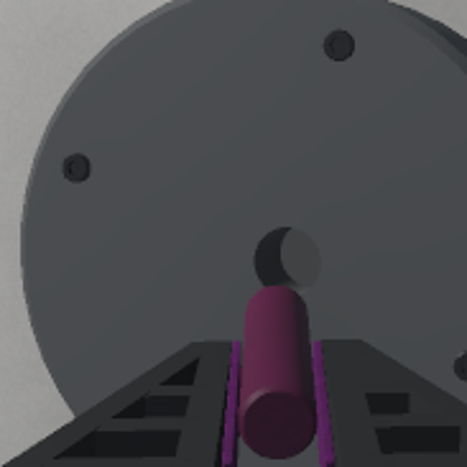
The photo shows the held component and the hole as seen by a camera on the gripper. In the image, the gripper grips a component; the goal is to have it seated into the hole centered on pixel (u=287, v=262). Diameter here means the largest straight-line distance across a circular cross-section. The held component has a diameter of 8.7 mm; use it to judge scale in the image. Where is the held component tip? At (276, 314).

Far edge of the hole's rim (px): (256, 274)
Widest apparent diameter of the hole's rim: 70 px
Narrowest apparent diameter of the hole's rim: 66 px
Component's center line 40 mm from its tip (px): (277, 411)
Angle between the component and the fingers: 0°
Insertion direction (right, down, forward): [0.28, -0.14, 0.95]
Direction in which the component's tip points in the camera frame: [-0.02, -0.28, 0.96]
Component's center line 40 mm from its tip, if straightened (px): (168, 362)
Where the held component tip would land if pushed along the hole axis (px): (288, 309)
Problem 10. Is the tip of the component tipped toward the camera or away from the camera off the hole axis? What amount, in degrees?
Away, 14°
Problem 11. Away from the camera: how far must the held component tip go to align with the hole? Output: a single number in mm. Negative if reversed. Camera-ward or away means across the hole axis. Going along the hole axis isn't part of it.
-2.3
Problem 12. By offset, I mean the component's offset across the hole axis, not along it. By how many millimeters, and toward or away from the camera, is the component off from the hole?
2.3 mm away from the camera.
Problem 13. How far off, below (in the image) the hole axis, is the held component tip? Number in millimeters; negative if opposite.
6.4
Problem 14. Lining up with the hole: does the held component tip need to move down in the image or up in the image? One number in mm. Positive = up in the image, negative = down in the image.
6.4
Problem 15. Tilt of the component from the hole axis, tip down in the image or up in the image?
Up
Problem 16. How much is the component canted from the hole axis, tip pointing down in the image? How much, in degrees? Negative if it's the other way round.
-14
